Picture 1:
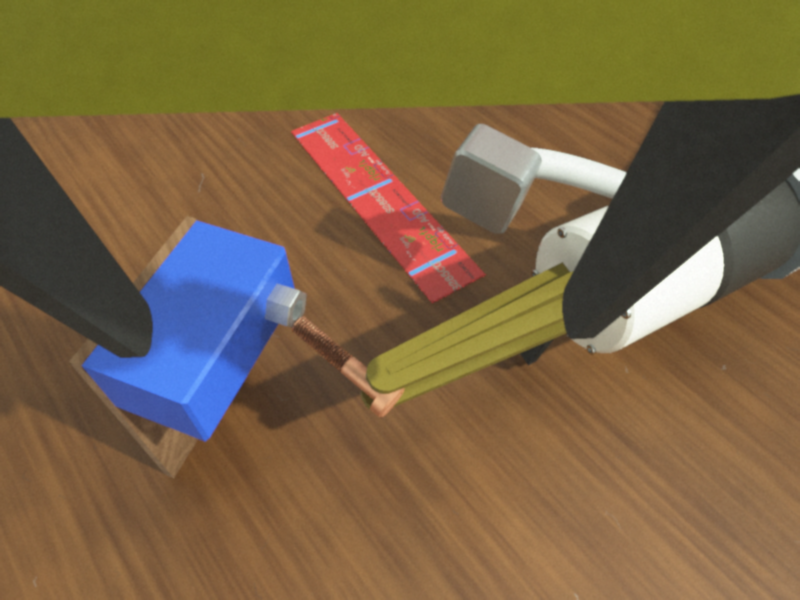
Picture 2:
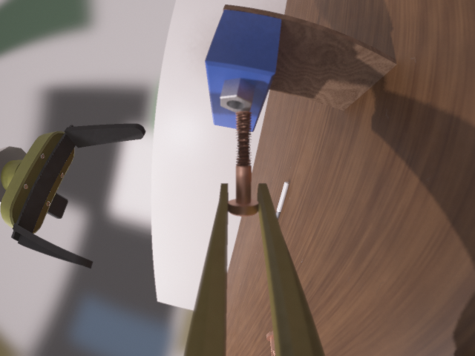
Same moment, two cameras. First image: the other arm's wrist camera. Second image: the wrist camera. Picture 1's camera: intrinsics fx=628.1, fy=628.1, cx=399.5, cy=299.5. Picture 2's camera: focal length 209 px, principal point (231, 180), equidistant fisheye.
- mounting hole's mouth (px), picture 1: (297, 309)
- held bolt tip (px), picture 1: (298, 323)
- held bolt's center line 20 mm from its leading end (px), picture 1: (335, 355)
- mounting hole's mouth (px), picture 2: (235, 104)
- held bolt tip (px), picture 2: (243, 112)
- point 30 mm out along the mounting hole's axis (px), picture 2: (222, 166)
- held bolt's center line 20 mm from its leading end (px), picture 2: (243, 153)
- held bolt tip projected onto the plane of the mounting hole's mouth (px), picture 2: (244, 109)
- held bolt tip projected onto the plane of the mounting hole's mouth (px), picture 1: (295, 322)
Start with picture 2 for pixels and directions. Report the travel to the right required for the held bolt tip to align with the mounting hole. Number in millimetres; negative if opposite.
-4.5
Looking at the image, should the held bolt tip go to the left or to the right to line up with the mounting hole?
left
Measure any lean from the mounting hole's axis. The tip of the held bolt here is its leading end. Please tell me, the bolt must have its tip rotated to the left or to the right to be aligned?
To the right.
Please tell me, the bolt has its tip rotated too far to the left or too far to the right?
Too far to the left.
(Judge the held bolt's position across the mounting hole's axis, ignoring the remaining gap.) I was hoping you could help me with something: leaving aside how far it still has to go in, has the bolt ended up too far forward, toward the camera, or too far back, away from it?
back
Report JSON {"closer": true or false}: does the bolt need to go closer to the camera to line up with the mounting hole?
{"closer": true}
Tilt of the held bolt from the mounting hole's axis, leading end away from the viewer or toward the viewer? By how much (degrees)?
17° toward
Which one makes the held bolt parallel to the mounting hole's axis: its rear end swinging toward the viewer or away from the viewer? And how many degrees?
17° toward
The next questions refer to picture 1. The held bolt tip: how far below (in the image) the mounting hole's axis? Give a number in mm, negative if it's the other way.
5.2
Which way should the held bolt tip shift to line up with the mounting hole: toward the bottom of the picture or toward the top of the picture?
up
